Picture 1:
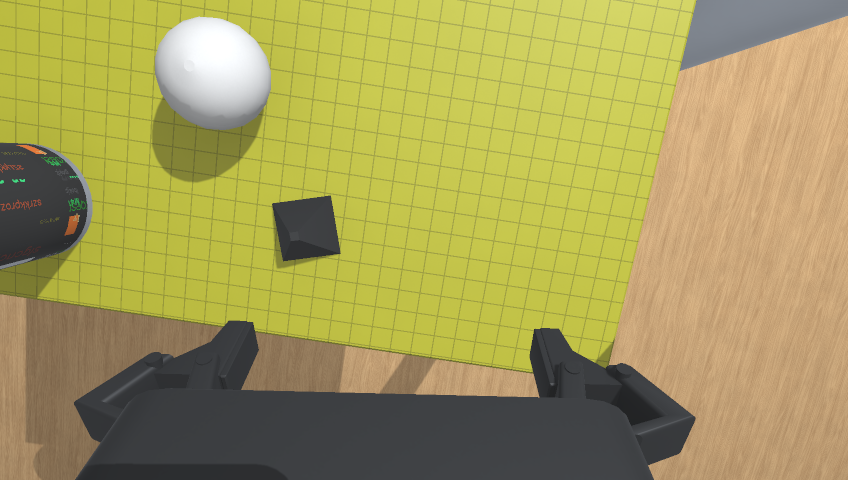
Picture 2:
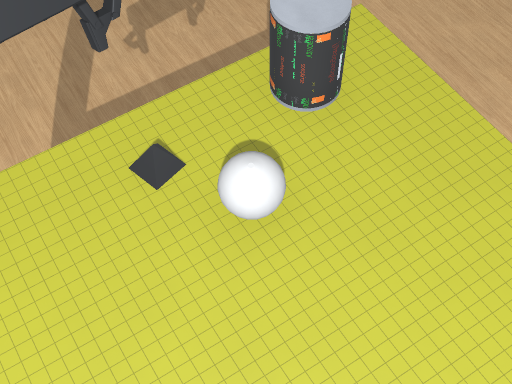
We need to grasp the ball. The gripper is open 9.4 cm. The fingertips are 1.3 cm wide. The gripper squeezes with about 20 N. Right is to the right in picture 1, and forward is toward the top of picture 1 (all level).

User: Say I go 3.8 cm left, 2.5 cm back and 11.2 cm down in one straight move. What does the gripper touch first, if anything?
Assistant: Nothing
